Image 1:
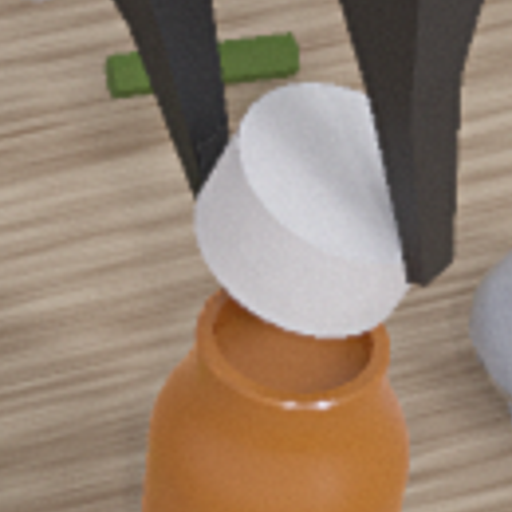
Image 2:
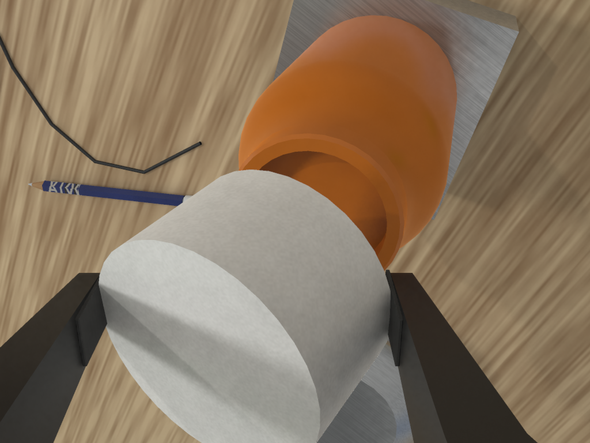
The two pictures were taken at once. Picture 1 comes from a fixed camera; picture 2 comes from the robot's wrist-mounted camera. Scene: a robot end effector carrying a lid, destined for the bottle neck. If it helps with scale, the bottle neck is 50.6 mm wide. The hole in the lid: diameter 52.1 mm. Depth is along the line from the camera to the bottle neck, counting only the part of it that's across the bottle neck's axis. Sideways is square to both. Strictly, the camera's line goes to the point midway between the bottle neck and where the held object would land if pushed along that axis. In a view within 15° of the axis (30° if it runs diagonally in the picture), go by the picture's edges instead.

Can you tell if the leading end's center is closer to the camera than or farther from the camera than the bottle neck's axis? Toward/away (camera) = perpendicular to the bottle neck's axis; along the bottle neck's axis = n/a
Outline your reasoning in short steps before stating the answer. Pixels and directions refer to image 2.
Image 2: leading end at (284, 277), bottle neck at (313, 220)
Image 1: leading end at (298, 245), bottle neck at (292, 335)
Let g be the gap along the axis, d the offset away from image 2's camera, and s the offset to the right in image 2
s ≈ 0.0 mm
In image 2 it looks 15.2 mm out along the axis: 0.51 g + 0.86 d = 15.2
In image 1 it looks -1.6 mm across the axis (right is positive): 0.84 d - 0.54 s = -1.6
Solving: g = 33.0 mm, d = -1.9 mm
Answer: Closer

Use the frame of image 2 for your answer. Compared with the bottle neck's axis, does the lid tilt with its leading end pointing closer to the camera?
Yes

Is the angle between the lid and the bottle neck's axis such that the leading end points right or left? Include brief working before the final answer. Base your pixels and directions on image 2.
Leading end at (284, 277)
30 mm back along its center line: (203, 356)
If it were straight, that would be at (243, 359)
The difference has a component of 37.0 px left
At about 5.02 px/mm, that's 37.0 / 5.02 = 7.4 mm
Its back end leans asin(7.4 / 30) = 14° that way, so its leading end points right
Answer: Right
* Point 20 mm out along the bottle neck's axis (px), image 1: (300, 280)
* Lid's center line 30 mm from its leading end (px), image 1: (345, 174)
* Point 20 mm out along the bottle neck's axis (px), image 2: (295, 256)
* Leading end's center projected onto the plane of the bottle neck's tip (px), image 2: (315, 214)
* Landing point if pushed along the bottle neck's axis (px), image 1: (286, 337)
